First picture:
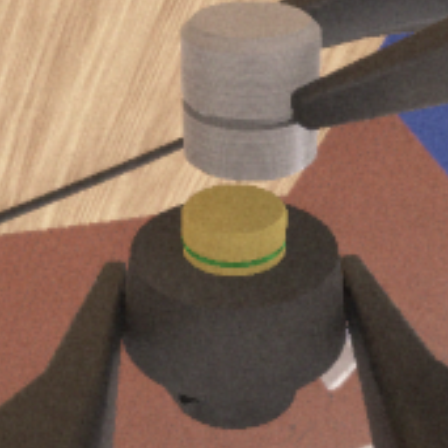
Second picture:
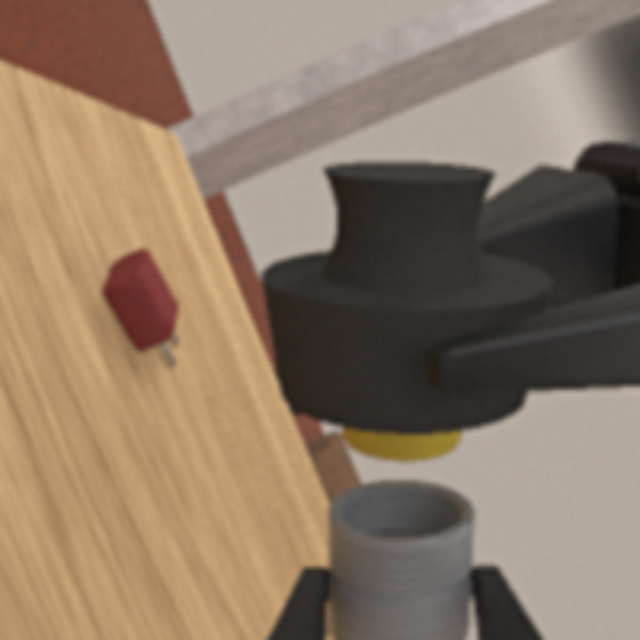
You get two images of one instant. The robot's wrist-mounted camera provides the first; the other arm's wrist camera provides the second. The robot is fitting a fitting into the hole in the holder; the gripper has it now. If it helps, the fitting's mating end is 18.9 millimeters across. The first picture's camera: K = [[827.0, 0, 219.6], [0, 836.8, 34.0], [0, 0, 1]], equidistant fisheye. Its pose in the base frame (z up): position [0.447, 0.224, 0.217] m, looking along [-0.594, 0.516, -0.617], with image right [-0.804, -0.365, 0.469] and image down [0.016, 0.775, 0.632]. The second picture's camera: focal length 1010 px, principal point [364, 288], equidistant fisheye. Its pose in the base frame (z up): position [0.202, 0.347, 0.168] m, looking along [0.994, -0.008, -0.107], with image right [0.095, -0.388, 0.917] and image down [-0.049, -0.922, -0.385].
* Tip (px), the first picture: [234, 207]
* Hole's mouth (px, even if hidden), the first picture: [250, 150]
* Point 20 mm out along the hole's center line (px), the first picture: [249, 246]
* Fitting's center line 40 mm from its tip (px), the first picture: [234, 377]
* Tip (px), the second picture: [401, 439]
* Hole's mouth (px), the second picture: [401, 508]
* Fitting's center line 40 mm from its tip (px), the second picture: [409, 186]
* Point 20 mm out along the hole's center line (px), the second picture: [403, 390]
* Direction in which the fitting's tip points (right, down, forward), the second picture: [-0.02, 0.97, 0.23]
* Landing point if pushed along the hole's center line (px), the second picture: [401, 500]
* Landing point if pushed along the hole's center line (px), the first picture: [234, 154]
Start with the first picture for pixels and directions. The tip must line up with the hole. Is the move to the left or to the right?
Right
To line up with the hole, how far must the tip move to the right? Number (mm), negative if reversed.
+2.8
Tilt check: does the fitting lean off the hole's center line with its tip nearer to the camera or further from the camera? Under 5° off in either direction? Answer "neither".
neither
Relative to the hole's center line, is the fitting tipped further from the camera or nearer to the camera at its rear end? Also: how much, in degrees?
Nearer, 1°
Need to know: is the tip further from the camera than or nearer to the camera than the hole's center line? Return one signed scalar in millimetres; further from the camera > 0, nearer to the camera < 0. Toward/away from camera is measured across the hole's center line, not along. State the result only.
-1.7
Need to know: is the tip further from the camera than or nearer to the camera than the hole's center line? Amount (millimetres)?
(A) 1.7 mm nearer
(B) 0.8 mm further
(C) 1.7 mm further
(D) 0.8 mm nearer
A
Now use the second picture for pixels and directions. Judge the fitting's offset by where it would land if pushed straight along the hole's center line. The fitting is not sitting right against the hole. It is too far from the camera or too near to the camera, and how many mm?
Too far from the camera, by 3.3 mm.
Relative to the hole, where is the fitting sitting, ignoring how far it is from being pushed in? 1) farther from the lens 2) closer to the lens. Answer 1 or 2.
1
